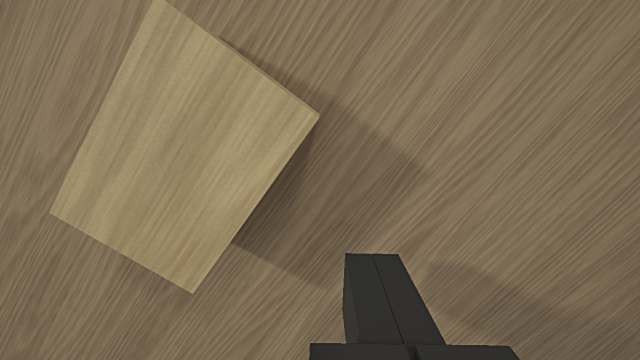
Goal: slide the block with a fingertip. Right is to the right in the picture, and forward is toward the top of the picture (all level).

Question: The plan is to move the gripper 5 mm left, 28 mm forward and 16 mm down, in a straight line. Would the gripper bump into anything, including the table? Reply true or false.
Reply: false

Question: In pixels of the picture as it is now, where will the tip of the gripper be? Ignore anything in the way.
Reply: (351, 194)

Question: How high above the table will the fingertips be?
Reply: 15 mm

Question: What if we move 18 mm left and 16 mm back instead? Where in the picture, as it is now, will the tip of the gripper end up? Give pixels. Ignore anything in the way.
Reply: (320, 314)

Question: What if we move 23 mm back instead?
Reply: (365, 329)

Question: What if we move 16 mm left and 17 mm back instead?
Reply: (325, 316)

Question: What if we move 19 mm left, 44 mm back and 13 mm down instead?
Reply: (317, 342)
